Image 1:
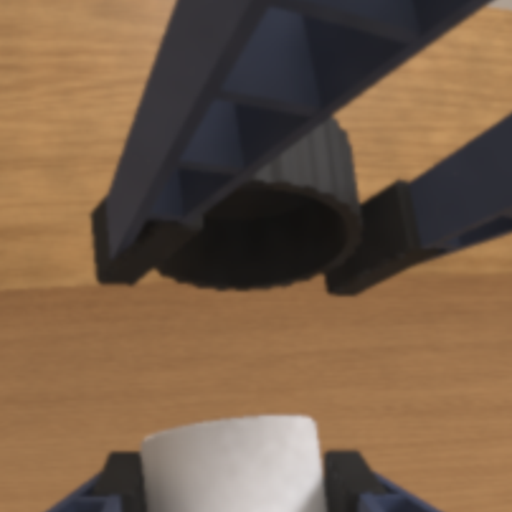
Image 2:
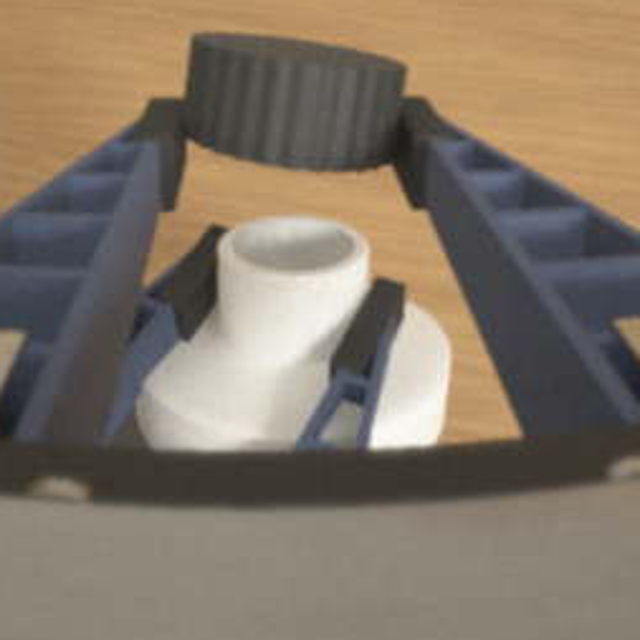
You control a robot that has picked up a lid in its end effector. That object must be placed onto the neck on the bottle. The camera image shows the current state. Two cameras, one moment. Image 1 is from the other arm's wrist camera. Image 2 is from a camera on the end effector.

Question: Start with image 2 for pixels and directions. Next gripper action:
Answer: Swing the lid's tail end 8 deg left and 6 deg towards the camera, pivoting on its leading end. Move the lid 2 mm right and 18 mm away from the camera. Then slide it straight on.
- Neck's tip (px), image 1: x=227, y=431
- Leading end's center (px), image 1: x=249, y=242
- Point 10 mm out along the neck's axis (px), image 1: x=220, y=375
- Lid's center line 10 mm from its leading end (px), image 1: x=245, y=189
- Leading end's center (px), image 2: x=286, y=142
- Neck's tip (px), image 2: x=293, y=243
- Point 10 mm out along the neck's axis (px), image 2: x=294, y=197
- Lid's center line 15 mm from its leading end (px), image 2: x=299, y=56
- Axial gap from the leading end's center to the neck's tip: 28 mm
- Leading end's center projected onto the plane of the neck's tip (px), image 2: x=285, y=286
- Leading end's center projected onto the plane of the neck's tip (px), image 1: x=272, y=411

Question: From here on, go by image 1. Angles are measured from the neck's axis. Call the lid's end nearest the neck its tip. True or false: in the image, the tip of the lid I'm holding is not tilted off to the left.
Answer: False

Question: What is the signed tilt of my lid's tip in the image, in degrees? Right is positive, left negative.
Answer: -4°
